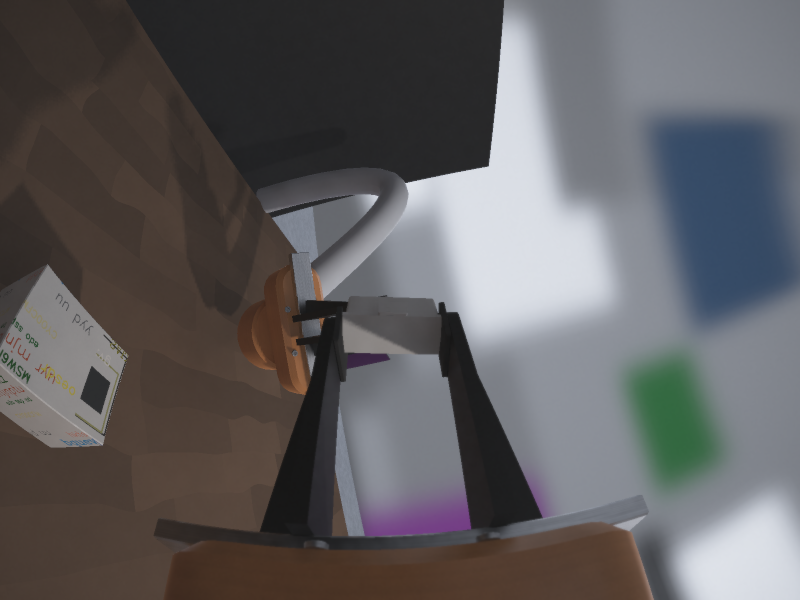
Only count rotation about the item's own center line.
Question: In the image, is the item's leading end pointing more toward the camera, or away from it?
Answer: away
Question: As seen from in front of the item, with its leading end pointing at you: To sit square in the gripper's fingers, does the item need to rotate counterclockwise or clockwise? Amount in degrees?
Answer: 4.5° clockwise
